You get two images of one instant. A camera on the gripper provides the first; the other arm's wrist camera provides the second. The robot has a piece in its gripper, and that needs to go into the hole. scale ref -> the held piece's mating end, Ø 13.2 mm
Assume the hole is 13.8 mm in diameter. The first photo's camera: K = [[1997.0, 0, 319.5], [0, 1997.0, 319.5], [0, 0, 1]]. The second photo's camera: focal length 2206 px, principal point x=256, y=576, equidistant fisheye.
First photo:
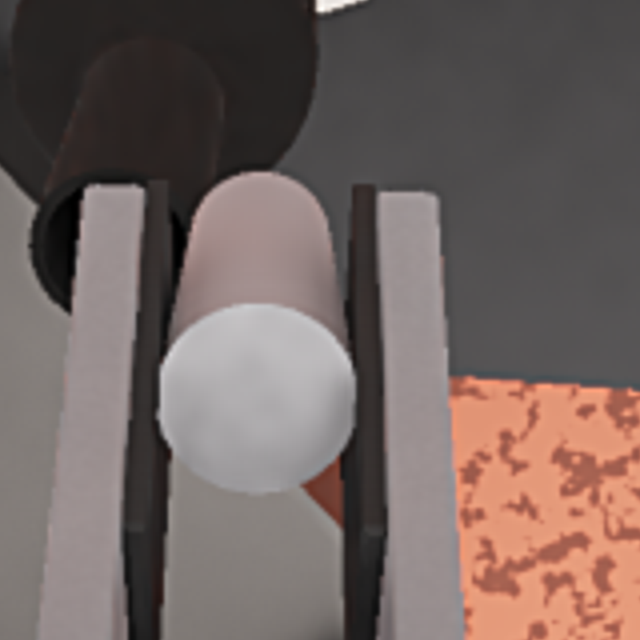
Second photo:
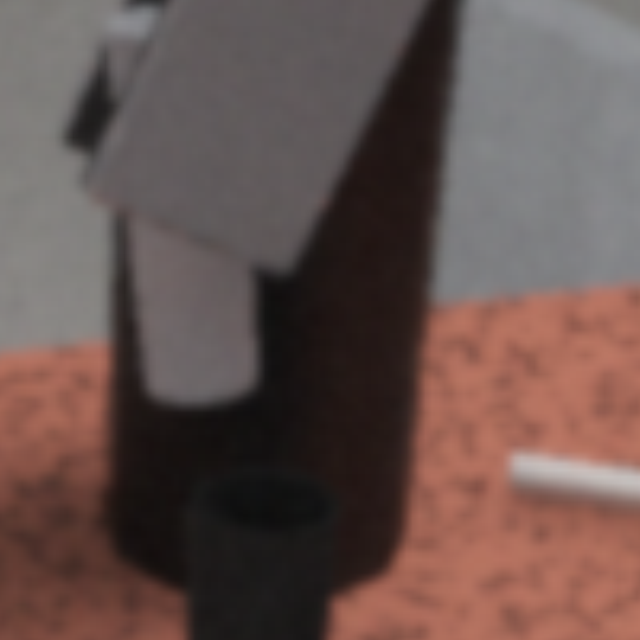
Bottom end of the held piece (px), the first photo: x=260, y=239
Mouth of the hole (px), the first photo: x=115, y=249
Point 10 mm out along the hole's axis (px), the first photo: x=105, y=292
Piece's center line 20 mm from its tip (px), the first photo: x=258, y=305
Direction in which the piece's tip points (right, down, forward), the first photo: [-0.02, -0.30, 0.95]
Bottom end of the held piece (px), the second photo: x=201, y=379
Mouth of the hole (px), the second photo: x=265, y=500
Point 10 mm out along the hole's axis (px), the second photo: x=270, y=418
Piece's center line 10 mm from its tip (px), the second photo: x=194, y=297
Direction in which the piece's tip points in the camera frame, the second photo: [0.07, 0.87, 0.49]
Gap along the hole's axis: 9 mm
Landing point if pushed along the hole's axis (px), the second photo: x=198, y=447
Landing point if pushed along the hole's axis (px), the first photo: x=263, y=205

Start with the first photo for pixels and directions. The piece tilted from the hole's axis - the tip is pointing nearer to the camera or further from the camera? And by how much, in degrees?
7° further

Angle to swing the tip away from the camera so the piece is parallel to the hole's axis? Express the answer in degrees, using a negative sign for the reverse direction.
-7

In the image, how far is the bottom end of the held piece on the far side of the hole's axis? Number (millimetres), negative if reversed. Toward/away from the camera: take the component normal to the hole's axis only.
-7

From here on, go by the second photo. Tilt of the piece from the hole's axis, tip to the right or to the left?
Right

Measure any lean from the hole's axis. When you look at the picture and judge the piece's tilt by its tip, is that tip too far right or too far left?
The tip is too far right.
